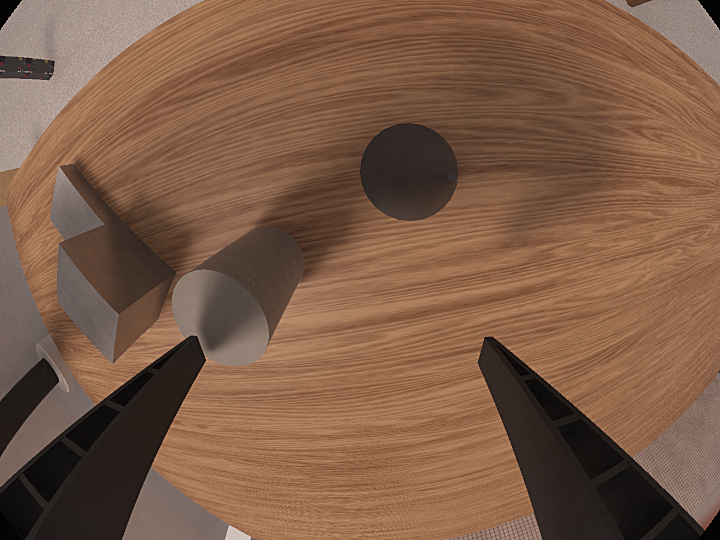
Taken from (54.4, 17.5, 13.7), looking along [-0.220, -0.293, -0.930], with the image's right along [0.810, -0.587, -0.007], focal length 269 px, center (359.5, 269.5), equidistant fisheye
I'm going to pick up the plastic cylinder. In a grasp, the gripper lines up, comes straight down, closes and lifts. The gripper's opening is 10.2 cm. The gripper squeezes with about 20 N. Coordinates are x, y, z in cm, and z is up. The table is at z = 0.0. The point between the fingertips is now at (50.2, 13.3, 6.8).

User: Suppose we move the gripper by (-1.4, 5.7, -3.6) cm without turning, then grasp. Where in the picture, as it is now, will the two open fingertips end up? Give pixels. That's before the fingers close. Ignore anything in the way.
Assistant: (153, 232) and (355, 218)

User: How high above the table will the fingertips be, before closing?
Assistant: 3.1 cm

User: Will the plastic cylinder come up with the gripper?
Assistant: No

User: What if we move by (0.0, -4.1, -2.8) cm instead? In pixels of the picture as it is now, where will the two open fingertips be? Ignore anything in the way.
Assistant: (289, 371) and (488, 364)

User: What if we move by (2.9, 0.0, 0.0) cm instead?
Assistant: (246, 313) and (546, 305)

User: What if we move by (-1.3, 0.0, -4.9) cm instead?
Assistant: (232, 303) and (423, 303)

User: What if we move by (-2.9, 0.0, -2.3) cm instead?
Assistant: (194, 343) and (402, 351)

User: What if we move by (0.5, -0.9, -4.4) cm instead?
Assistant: (261, 304) and (464, 302)

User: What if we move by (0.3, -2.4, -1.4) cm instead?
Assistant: (261, 364) and (493, 358)

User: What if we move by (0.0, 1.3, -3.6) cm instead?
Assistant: (218, 283) and (439, 282)
